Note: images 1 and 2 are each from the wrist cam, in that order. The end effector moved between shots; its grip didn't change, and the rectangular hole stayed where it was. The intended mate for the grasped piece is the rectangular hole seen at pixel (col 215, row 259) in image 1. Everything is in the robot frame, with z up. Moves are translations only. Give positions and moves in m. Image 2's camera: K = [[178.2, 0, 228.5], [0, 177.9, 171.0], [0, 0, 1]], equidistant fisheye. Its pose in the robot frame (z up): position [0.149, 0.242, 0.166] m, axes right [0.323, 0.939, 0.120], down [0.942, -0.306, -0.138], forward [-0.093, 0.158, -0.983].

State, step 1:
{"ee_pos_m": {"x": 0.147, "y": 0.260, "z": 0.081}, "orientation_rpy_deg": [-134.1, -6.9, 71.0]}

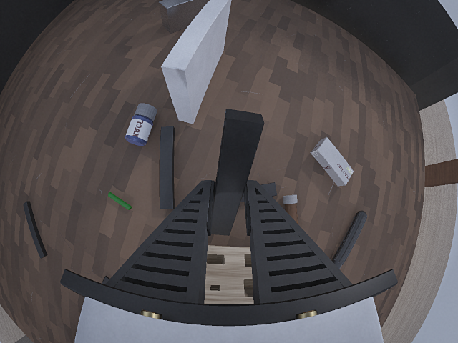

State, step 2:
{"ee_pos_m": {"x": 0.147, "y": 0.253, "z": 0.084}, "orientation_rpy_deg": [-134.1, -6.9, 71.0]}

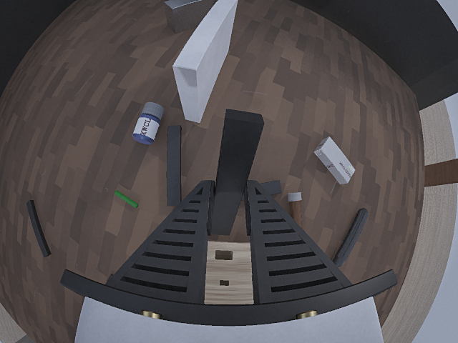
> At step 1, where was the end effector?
{"x": 0.147, "y": 0.260, "z": 0.081}

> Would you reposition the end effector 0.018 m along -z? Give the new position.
{"x": 0.147, "y": 0.253, "z": 0.066}

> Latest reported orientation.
[-134.1, -6.9, 71.0]
